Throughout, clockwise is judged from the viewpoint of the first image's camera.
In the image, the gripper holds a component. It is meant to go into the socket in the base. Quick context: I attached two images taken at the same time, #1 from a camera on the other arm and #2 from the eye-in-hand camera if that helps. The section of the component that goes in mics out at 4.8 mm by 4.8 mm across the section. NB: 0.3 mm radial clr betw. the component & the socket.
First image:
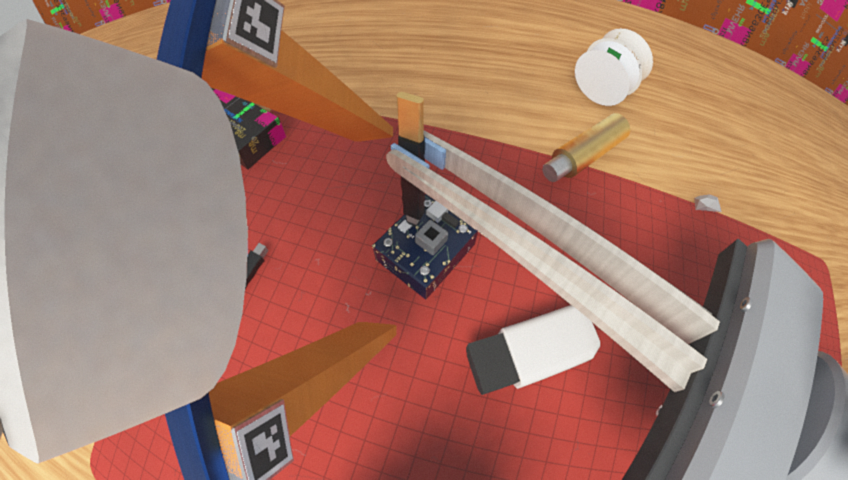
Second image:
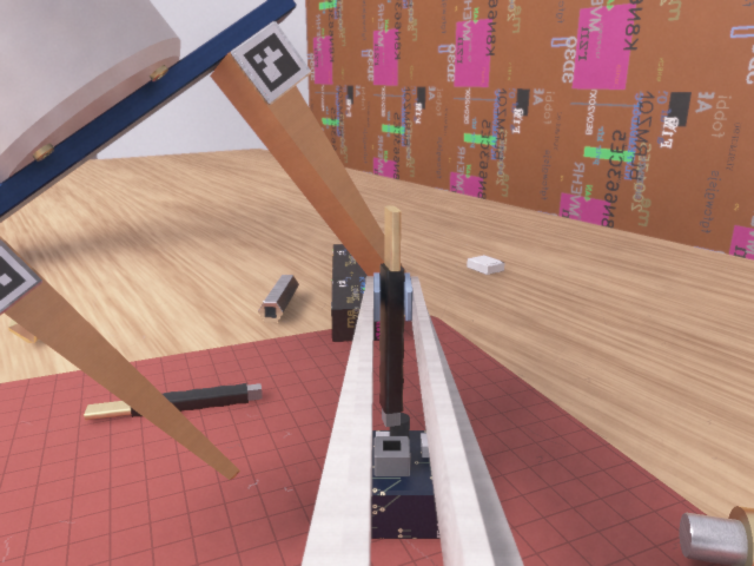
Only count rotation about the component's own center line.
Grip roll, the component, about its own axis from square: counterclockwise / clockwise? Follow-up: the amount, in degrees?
14° counterclockwise

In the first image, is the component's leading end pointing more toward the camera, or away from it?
away

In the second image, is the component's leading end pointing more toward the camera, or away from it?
away
